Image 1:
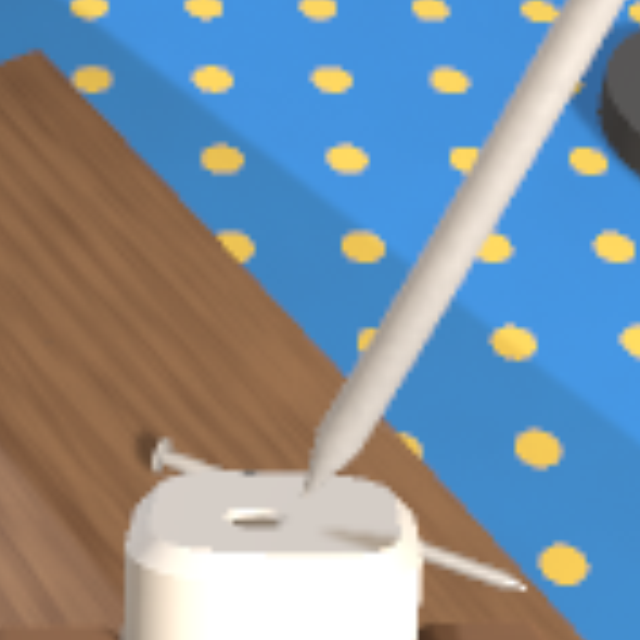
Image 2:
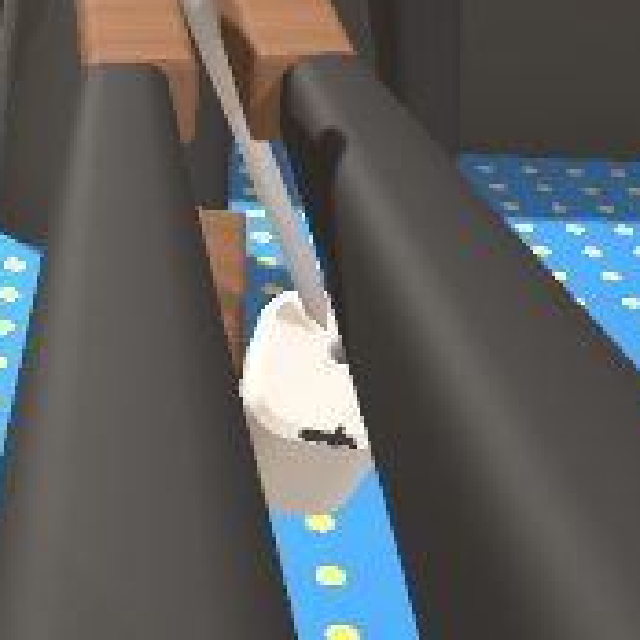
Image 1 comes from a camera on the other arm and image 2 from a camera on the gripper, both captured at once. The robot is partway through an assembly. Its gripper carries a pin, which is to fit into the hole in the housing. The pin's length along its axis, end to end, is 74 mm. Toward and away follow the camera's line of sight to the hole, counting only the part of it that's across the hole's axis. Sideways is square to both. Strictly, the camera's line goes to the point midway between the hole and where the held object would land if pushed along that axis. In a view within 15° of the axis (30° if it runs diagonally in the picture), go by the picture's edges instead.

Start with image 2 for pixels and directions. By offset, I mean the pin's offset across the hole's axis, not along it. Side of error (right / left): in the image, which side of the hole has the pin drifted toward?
Left

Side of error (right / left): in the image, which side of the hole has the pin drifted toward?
Left

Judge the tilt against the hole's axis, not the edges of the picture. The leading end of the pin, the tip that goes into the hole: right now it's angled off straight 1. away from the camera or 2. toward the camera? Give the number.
2

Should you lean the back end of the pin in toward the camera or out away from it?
toward

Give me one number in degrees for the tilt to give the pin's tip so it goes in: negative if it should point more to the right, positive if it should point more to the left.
+27.9°

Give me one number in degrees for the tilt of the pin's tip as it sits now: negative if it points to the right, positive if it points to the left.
-27.9°

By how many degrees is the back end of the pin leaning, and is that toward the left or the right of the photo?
27.9°, toward the left.
